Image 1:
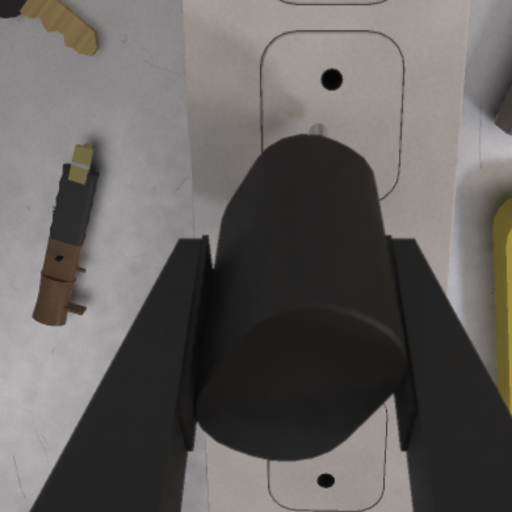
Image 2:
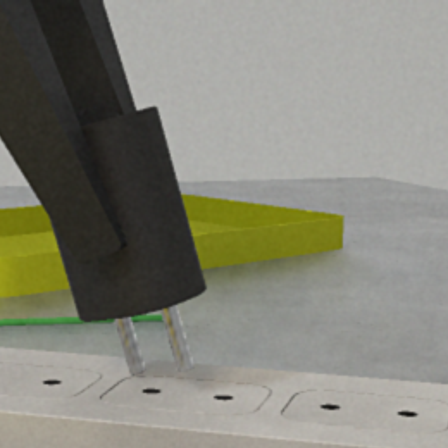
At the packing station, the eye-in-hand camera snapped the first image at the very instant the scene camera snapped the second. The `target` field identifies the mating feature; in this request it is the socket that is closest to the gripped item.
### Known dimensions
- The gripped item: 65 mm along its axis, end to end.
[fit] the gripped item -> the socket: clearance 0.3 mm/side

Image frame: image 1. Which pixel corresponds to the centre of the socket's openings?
(331, 121)
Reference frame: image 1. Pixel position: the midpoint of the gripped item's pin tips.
(297, 162)
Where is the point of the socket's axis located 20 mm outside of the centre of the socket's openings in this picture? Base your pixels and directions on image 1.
(332, 140)
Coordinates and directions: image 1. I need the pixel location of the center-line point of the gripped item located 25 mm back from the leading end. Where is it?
(297, 228)
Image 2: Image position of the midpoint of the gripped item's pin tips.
(161, 371)
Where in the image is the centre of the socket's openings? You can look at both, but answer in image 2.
(187, 394)
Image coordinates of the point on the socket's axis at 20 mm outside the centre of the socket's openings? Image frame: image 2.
(189, 316)
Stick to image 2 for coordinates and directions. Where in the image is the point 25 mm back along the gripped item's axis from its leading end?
(135, 279)
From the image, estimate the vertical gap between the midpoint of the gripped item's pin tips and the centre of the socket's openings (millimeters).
3
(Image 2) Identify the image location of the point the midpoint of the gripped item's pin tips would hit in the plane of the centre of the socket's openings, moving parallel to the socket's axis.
(161, 384)
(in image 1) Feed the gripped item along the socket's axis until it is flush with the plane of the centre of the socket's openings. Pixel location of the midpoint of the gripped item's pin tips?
(297, 158)
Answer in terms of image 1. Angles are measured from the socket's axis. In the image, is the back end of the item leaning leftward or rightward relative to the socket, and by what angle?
Rightward, 2°
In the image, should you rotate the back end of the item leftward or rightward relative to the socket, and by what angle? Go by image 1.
Leftward, 2°
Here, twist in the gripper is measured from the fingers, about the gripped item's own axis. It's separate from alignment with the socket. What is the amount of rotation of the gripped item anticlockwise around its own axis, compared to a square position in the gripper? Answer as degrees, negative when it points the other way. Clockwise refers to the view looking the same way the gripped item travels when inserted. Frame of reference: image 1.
-30
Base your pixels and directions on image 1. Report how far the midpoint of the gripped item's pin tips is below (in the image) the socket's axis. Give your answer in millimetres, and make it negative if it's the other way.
9
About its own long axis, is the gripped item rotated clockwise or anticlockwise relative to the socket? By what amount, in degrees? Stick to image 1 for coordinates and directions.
30° clockwise
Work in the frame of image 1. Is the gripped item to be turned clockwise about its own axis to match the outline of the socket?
No
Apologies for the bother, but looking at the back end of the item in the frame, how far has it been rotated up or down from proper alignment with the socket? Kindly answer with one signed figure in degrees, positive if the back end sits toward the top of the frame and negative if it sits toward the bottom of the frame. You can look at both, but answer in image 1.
-17°
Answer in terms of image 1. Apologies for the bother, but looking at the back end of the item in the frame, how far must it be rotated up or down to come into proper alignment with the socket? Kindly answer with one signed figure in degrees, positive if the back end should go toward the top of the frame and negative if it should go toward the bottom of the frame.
+17°
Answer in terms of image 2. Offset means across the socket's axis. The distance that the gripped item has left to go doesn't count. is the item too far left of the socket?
yes
